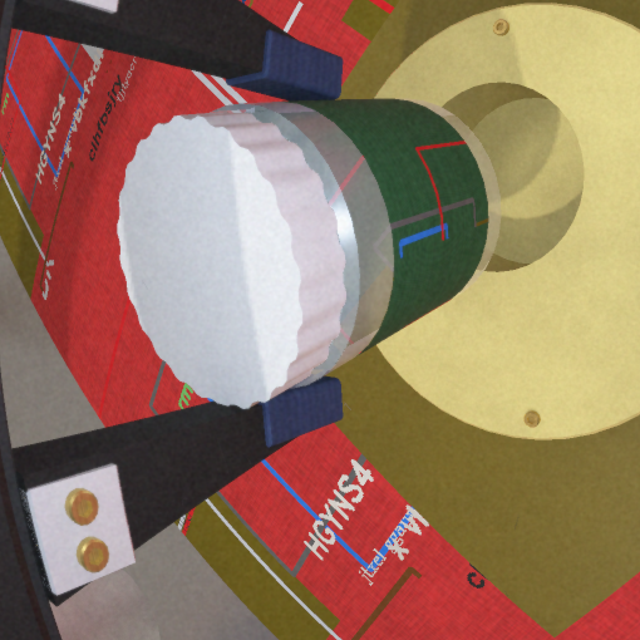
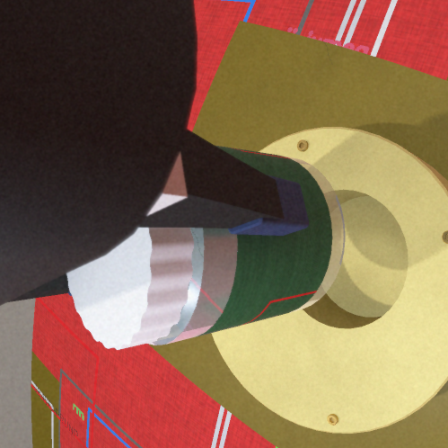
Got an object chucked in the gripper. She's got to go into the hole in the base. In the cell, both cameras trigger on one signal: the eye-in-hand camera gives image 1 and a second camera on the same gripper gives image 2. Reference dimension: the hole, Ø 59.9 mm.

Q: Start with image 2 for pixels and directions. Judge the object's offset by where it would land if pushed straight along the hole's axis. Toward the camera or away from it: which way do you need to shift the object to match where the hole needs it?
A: Toward
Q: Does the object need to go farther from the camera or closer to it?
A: Closer to the camera, by 11.0 mm.
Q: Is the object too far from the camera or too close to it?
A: Too far from the camera, by 11.0 mm.
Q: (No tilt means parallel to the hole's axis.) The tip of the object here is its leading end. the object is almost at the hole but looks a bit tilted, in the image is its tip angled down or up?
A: its tip is angled up.
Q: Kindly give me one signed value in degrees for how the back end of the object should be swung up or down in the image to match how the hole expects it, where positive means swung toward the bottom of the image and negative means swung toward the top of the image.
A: -2°
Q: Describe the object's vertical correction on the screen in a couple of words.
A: Move it down
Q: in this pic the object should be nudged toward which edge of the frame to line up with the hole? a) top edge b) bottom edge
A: b
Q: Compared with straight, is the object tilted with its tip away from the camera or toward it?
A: It's tilted with its tip toward the camera.
